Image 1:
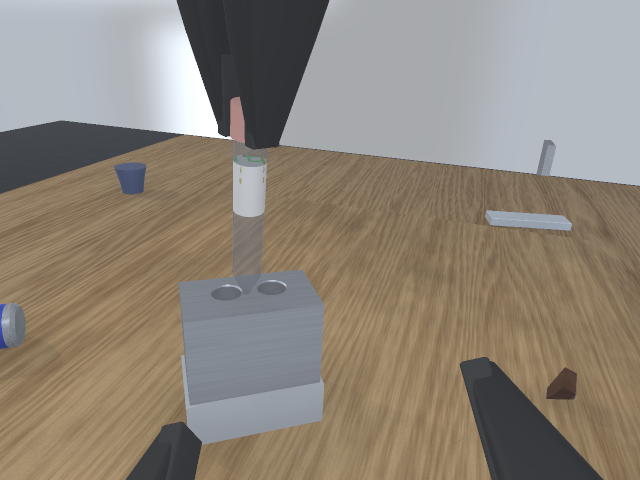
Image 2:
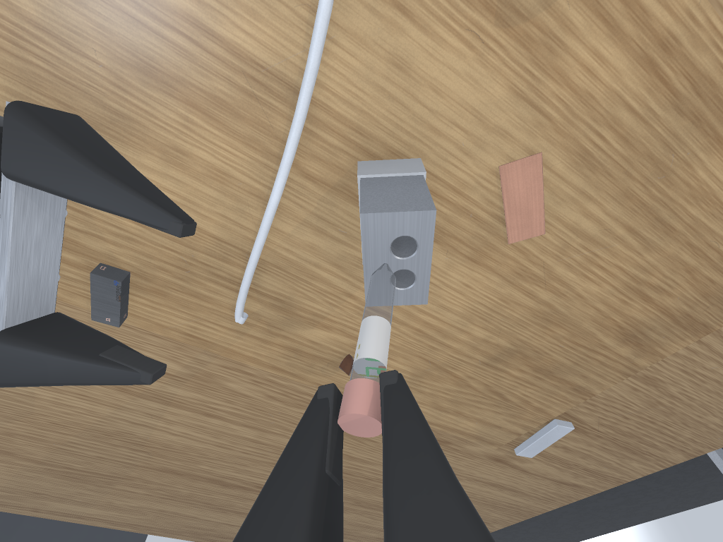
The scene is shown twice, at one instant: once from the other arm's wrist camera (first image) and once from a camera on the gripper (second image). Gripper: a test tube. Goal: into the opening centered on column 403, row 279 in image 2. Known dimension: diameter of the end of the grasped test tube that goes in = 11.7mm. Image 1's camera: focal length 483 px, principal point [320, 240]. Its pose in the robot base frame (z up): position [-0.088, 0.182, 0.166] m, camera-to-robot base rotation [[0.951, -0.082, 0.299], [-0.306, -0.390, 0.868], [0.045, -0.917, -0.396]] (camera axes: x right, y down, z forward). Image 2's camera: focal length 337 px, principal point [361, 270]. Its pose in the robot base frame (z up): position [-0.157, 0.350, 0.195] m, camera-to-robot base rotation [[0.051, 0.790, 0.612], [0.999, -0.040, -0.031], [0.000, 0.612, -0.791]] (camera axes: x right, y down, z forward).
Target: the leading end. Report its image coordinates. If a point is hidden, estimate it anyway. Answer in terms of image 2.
[385, 265]
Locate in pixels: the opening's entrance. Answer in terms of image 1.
[271, 287]
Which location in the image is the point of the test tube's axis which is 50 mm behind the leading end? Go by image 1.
[249, 182]
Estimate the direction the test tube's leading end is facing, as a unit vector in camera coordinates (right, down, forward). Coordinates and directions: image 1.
[-0.10, 0.85, 0.52]
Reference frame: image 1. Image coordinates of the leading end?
[246, 292]
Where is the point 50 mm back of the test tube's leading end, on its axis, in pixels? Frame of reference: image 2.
[372, 348]
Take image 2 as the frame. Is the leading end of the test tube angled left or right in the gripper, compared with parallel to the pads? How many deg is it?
Right, 9 deg
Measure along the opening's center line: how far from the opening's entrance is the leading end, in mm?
4.2 mm
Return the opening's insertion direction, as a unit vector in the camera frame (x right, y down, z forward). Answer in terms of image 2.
[0.00, -0.61, 0.79]
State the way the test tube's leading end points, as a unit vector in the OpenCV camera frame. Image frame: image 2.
[0.15, -0.62, 0.77]
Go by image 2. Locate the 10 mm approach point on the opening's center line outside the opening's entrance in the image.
[405, 292]
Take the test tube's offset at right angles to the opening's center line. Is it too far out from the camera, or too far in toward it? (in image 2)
Too far in toward the camera, 13.7 mm.
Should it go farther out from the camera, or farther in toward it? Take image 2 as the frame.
Farther out from the camera, 13.7 mm.
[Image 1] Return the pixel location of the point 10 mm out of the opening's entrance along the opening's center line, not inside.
[271, 267]
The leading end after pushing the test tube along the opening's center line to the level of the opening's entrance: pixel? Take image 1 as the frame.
[246, 301]
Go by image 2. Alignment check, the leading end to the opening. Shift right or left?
Right
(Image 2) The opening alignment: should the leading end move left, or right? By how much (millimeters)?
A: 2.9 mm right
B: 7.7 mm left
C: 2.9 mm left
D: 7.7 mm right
D
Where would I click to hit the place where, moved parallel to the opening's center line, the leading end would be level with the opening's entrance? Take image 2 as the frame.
[385, 260]
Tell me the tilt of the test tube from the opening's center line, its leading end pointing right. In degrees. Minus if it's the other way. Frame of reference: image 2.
+9
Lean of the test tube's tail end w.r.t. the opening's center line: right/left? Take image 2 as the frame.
Left
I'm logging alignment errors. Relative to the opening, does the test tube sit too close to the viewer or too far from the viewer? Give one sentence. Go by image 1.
It sits too close to the viewer.
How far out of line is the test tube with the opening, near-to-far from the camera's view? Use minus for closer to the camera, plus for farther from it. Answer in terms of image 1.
-11.4 mm
